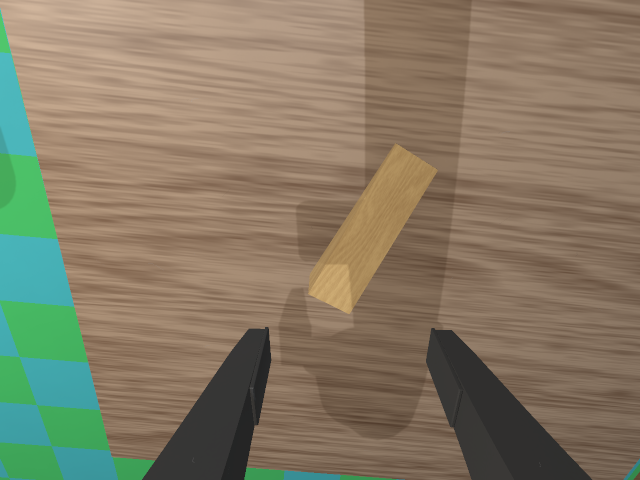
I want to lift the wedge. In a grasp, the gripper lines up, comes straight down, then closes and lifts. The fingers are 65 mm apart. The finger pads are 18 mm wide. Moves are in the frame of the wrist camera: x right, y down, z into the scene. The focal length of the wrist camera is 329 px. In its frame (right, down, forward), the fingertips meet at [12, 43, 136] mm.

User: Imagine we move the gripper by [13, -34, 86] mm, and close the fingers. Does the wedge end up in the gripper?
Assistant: Yes.
